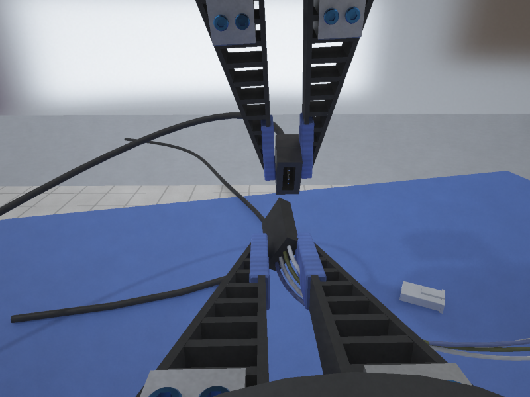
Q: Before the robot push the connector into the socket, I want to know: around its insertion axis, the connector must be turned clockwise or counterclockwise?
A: Counterclockwise
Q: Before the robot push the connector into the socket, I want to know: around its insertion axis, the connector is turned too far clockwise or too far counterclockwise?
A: Too far clockwise
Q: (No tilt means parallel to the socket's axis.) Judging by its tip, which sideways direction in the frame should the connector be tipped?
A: Right
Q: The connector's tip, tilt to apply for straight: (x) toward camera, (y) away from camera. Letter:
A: x
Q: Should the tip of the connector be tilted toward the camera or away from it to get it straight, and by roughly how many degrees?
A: Toward the camera, 11°
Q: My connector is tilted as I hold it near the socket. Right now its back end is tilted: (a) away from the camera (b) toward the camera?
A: b
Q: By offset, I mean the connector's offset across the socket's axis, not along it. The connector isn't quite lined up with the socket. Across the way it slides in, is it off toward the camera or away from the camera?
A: toward
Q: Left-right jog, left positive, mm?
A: -7 mm
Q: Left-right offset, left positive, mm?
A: 7 mm
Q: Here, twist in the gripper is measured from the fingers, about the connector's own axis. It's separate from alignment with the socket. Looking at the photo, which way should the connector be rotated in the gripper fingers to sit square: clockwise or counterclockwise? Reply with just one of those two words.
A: counterclockwise
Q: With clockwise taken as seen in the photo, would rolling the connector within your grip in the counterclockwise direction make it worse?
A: No
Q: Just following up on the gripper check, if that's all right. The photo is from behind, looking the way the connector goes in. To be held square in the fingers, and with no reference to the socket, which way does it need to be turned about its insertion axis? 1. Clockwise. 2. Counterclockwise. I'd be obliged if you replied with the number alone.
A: 2
